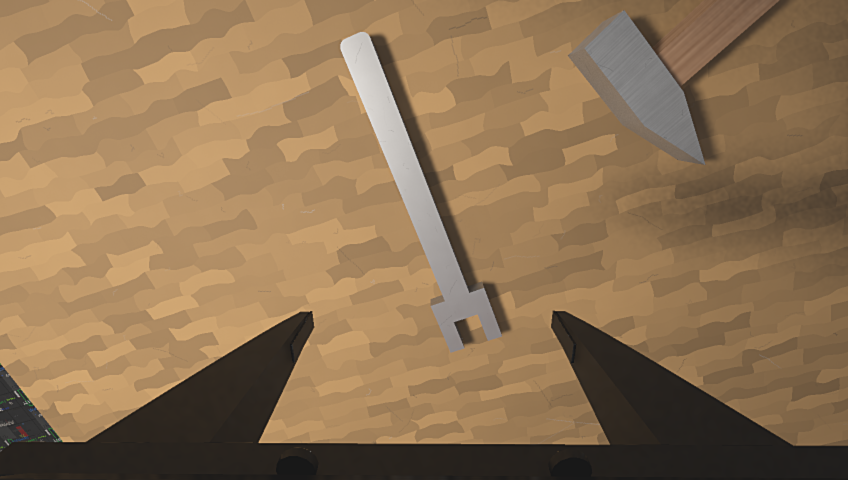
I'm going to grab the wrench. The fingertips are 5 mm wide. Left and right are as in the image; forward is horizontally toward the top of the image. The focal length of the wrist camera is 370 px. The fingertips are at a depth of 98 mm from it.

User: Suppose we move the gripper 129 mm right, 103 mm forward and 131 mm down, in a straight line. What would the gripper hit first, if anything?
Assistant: Nothing

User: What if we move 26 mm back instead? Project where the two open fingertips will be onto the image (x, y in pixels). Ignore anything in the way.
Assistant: [322, 398] and [541, 398]

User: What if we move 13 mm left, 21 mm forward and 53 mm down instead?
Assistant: [316, 199] and [480, 198]
